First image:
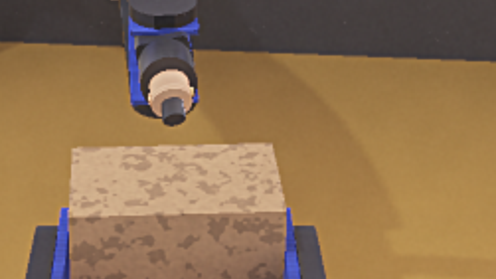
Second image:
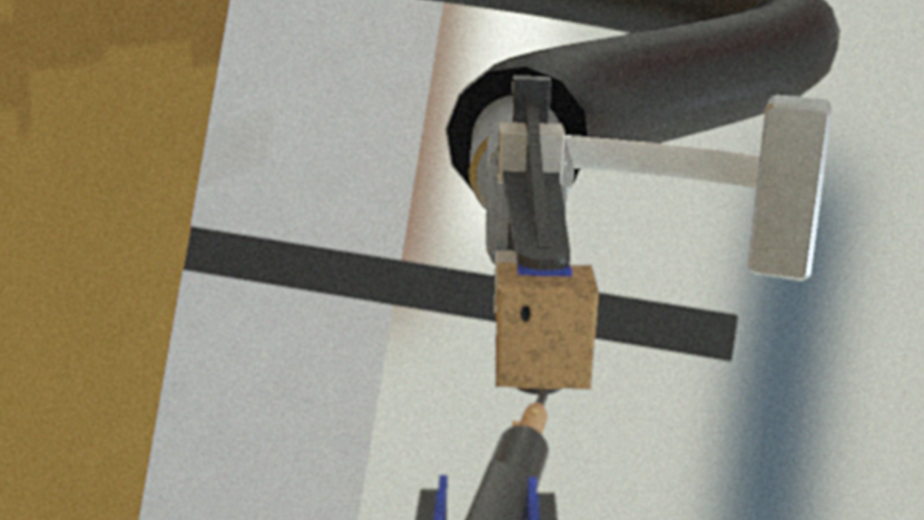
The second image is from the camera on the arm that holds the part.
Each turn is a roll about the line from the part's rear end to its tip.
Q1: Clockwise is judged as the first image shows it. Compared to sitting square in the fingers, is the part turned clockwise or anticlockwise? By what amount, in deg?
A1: Anticlockwise, 11 degrees

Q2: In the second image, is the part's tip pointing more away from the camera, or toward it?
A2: Away
